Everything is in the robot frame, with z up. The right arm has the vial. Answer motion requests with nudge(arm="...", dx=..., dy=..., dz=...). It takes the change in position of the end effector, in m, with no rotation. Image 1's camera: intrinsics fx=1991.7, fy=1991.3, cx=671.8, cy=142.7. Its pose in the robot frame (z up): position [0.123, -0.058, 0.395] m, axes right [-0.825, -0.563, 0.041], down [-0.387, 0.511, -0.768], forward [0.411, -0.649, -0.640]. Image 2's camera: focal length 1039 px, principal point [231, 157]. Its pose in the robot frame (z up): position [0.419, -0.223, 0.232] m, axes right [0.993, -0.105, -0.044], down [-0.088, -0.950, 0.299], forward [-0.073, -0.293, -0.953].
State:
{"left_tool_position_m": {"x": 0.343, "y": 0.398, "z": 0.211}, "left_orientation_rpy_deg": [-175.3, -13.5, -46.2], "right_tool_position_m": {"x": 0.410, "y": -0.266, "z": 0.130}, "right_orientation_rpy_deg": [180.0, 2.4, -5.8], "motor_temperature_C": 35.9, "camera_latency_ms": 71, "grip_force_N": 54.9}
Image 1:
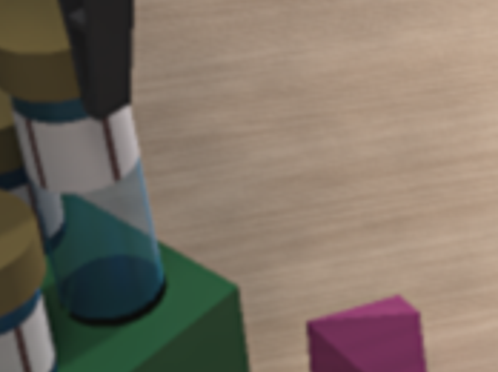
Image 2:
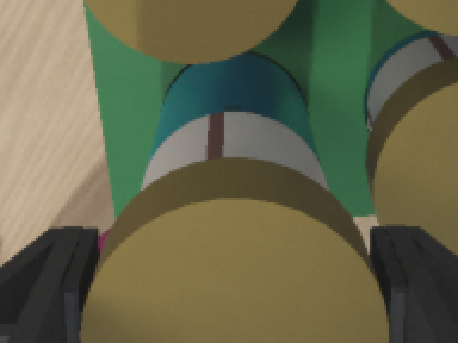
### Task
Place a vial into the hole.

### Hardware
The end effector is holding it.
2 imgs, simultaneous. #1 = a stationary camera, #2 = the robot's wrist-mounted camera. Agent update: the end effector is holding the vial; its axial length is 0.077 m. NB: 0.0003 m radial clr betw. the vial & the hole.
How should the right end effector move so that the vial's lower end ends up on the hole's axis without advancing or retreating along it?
nudge(arm="right", dx=0.000, dy=0.000, dz=0.000)
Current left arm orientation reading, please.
[-175.3, -13.5, -46.2]
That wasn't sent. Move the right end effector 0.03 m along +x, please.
nudge(arm="right", dx=0.030, dy=0.000, dz=0.000)
